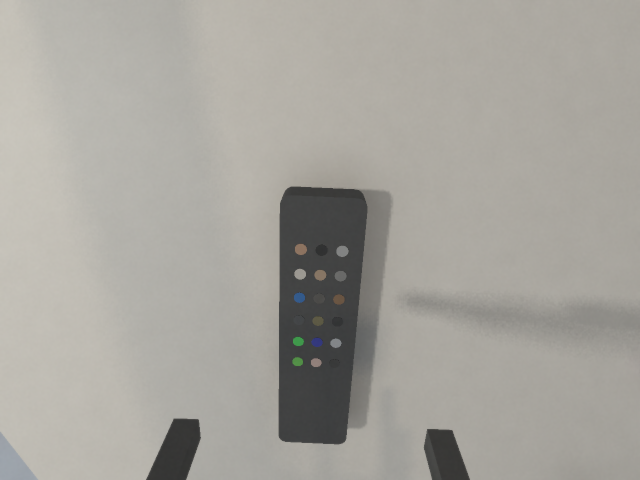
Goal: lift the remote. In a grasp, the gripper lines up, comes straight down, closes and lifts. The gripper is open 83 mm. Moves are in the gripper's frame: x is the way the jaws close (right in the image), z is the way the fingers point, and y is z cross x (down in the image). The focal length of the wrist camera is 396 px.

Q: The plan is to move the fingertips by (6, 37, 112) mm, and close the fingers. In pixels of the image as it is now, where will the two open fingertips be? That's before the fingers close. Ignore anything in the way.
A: (263, 332) and (387, 337)

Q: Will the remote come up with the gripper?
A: Yes.

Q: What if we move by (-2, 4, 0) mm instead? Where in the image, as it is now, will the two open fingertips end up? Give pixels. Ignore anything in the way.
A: (196, 434) and (418, 443)

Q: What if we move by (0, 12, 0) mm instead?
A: (203, 449) and (420, 458)

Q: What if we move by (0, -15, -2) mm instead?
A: (195, 398) and (430, 408)

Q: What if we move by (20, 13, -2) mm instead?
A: (253, 459) and (473, 468)

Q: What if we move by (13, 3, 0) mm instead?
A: (236, 434) and (458, 443)

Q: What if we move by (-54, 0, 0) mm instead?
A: (55, 420) and (279, 429)

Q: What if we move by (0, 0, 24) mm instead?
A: (217, 380) and (411, 389)
